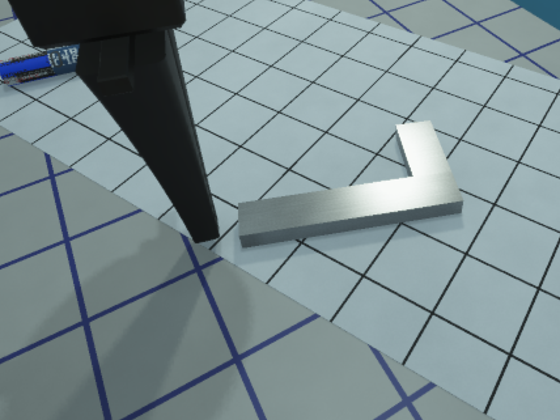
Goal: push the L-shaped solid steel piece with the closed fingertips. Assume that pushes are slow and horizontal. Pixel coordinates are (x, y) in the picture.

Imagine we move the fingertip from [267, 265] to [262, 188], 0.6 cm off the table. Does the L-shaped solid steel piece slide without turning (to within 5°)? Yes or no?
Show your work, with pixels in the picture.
In the picture, it goes mostly up.
The center of mass is at [371, 192].
The push's line passes left of the center of mass.
Pushing up, left of the center of mass, turns it clockwise.
Answer: No
